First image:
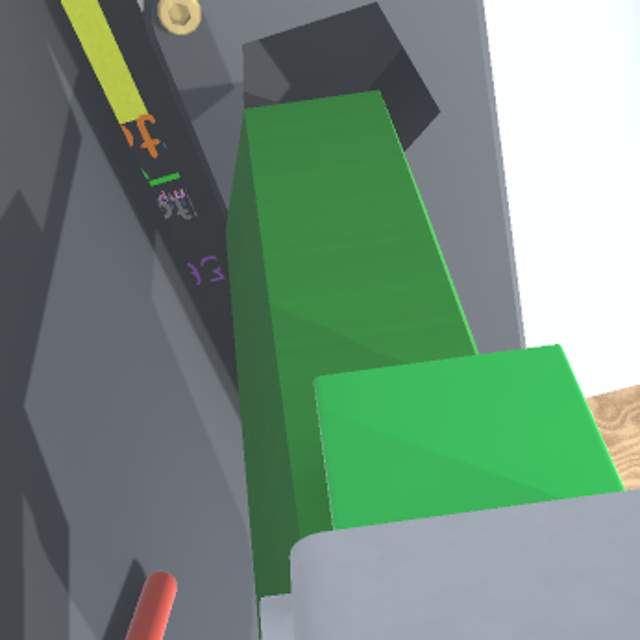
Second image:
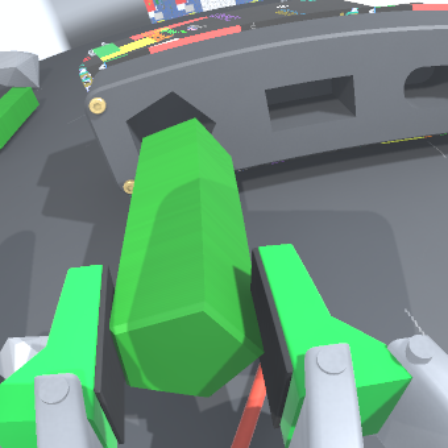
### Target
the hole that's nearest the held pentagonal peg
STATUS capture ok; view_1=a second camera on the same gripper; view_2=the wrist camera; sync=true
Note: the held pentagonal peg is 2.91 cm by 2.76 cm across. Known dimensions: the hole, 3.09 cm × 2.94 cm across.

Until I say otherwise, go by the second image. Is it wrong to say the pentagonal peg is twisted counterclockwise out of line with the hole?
Yes

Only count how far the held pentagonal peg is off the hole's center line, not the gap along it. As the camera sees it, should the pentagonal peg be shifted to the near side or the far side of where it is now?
the near side

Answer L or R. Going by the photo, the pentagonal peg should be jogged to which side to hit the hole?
L

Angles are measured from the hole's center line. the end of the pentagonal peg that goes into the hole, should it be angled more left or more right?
left
